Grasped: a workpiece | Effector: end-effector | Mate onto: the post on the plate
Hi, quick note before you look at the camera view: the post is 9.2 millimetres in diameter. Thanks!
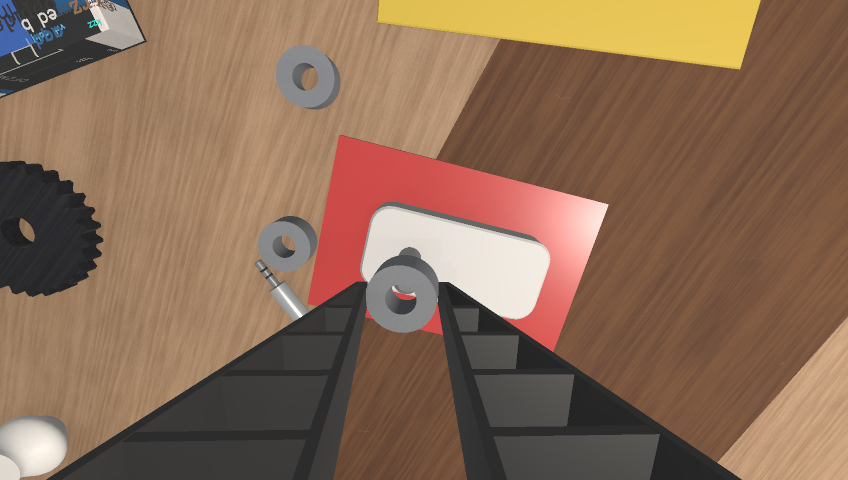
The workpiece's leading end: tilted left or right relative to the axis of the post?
Right
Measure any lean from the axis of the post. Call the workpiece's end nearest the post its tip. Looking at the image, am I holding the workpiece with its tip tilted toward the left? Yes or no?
No
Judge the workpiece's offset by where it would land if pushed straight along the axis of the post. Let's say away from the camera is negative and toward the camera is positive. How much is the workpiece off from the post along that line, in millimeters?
-1 mm
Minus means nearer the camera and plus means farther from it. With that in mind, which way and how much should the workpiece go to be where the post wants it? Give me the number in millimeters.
-1 mm
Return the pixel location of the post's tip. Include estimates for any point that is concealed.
(406, 283)
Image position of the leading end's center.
(406, 286)
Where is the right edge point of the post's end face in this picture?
(415, 284)
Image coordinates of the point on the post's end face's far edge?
(405, 291)
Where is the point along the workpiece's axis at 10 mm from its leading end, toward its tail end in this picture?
(401, 298)
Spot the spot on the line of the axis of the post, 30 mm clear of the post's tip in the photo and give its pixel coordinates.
(400, 324)
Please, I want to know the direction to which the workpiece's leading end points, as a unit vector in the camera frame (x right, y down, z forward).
[0.10, -0.25, 0.96]
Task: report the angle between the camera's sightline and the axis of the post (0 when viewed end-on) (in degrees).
21 degrees
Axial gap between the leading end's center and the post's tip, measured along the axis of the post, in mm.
1 mm
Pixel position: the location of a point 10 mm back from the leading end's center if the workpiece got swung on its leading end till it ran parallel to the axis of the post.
(404, 298)
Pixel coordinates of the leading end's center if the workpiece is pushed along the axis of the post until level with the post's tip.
(406, 285)
